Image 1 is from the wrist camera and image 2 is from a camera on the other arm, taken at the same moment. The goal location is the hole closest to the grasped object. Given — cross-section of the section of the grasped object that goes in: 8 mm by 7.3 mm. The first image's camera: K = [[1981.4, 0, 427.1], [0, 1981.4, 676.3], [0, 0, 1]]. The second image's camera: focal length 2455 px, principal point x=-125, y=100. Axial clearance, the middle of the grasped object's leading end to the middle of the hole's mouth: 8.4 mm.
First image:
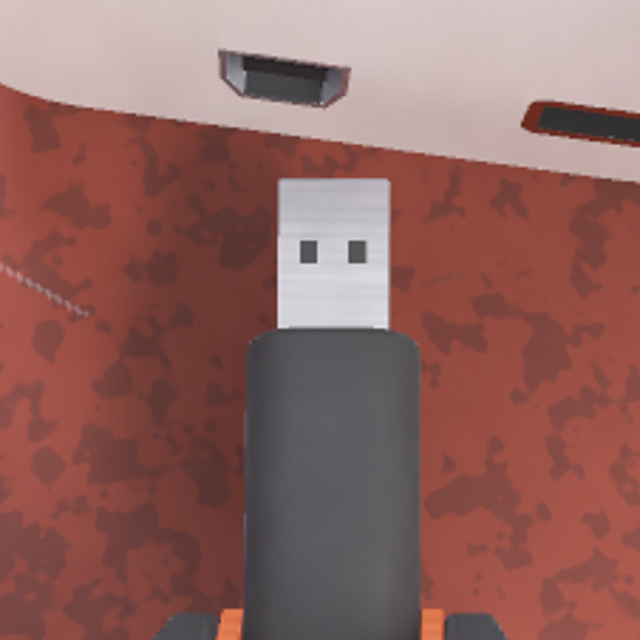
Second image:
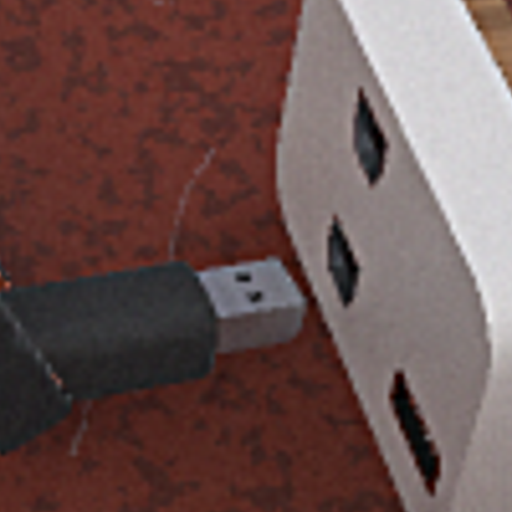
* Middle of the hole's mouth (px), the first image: x=283, y=80
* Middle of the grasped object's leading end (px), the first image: x=336, y=196
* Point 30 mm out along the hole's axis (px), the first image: x=238, y=473
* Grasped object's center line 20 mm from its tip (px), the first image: x=334, y=456
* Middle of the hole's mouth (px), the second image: x=342, y=264
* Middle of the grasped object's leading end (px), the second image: x=288, y=302
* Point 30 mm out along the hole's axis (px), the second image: x=102, y=298
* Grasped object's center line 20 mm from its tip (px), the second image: x=132, y=329
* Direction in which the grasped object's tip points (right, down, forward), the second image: [0.95, -0.14, 0.26]
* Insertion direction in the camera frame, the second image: [0.98, -0.13, 0.14]
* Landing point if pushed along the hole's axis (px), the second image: x=355, y=292
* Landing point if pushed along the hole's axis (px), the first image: x=348, y=88

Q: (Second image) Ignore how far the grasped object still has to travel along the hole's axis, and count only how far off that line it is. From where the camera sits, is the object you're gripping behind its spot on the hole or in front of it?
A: In front

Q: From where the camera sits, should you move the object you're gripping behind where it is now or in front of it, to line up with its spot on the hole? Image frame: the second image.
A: Behind

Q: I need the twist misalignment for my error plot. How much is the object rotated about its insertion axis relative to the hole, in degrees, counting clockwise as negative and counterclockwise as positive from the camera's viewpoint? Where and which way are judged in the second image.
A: 6°

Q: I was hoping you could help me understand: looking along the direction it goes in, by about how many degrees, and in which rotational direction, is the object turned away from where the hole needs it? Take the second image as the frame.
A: 6° counterclockwise

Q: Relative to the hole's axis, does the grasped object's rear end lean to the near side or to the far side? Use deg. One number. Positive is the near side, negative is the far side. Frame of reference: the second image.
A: 7

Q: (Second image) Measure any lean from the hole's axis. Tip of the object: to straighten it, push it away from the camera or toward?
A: Toward

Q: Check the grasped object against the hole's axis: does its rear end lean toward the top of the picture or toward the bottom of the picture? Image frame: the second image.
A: Down

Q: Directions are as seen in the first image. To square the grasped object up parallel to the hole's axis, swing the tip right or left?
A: Right
